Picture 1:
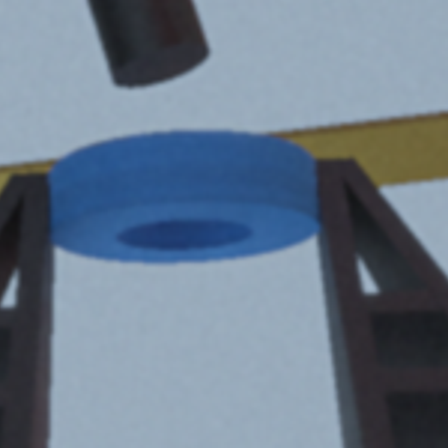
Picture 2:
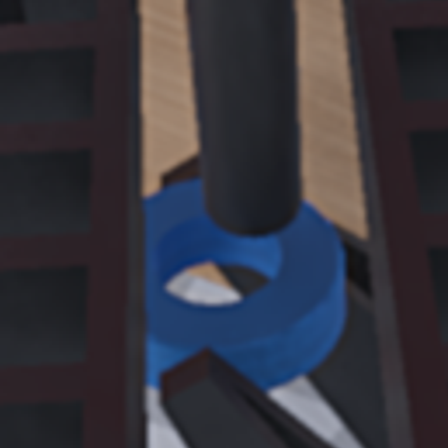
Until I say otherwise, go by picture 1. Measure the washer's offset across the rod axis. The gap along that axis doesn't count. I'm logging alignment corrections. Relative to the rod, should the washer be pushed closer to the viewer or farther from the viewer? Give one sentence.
It should be pushed closer to the viewer.
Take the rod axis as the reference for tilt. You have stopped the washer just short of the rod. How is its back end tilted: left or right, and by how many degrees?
Left, 15°
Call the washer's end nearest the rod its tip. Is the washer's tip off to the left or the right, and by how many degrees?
The right, 15°
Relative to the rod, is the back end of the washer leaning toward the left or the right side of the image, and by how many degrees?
Toward the left side, 15 degrees
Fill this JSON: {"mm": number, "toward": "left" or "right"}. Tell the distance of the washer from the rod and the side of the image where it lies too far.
{"mm": 1, "toward": "left"}
